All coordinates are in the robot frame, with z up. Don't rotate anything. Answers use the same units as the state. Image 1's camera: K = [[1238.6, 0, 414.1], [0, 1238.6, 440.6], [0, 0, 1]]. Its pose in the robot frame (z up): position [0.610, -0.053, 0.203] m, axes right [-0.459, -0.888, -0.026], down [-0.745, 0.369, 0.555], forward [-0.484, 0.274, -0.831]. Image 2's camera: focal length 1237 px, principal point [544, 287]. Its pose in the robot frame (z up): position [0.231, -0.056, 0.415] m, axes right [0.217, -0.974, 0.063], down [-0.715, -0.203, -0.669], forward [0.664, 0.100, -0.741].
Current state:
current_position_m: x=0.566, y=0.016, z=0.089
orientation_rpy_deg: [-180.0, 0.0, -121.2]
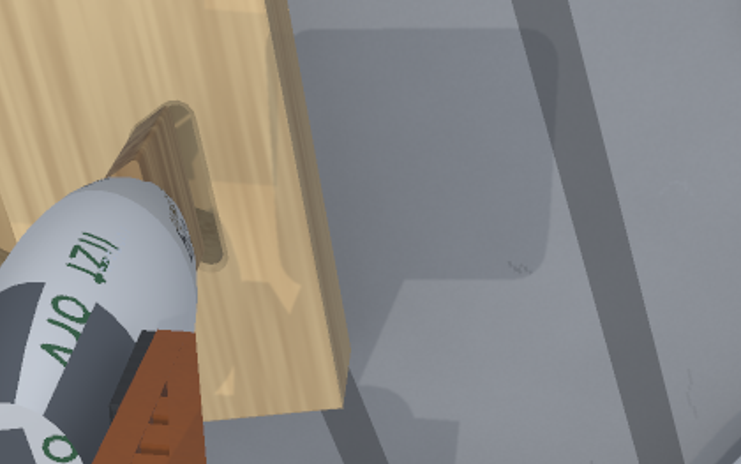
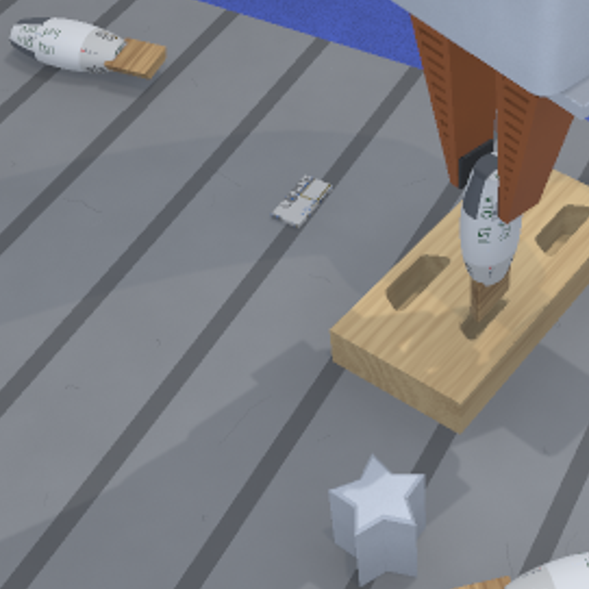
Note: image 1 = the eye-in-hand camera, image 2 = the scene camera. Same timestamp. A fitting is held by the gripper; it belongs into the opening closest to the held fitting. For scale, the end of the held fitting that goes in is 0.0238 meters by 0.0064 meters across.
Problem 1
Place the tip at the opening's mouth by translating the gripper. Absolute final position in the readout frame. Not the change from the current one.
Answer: x=0.563, y=0.018, z=0.084
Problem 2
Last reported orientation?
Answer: [-180.0, 0.0, -121.2]
